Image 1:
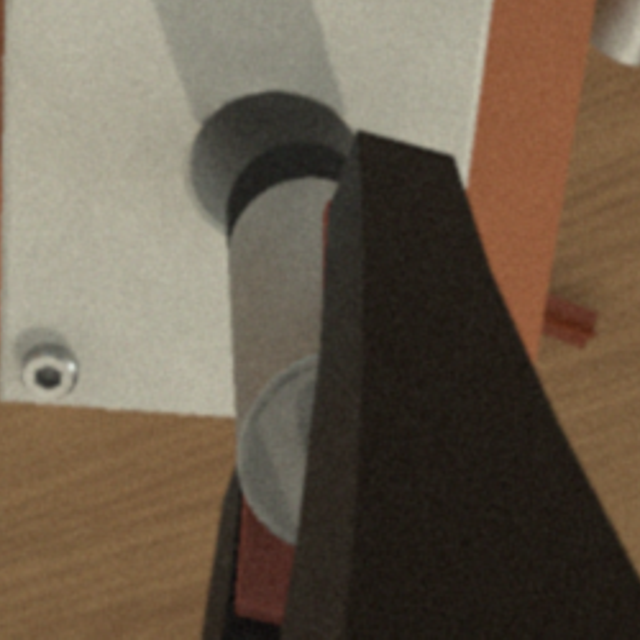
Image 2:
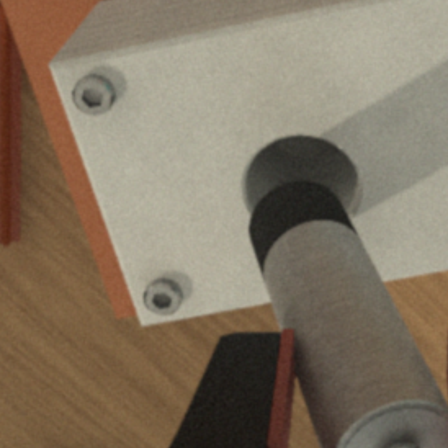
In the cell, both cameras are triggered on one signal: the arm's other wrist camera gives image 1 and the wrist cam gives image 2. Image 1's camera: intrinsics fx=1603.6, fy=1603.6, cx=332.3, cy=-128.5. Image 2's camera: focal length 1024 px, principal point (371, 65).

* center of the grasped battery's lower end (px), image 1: (300, 213)
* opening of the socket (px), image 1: (275, 170)
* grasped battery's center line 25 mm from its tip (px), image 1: (319, 311)
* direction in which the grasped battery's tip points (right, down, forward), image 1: [-0.08, -0.11, 0.99]
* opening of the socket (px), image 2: (302, 188)
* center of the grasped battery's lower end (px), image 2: (296, 223)
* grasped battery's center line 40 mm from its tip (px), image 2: (371, 397)
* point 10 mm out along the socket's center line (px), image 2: (297, 222)
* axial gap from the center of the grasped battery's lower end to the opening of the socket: 5.3 mm
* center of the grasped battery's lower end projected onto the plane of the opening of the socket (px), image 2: (298, 205)
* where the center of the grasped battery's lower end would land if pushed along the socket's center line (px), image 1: (301, 182)
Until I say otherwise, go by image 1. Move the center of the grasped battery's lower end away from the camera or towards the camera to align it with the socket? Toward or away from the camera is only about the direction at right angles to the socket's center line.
towards
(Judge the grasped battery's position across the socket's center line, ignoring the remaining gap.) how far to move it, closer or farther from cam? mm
closer, 1.2 mm
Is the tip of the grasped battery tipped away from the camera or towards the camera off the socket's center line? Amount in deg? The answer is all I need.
away, 16 degrees
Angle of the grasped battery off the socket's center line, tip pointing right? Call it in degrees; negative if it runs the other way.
-4
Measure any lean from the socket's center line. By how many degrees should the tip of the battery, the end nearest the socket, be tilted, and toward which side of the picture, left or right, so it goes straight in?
4° to the right
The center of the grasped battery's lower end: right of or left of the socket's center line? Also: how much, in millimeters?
right, 2.6 mm
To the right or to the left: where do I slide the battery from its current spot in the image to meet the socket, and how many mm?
To the left, 2.6 mm
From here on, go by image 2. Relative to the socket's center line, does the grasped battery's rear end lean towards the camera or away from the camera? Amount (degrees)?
towards, 2 degrees
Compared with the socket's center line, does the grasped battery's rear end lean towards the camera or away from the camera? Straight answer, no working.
towards
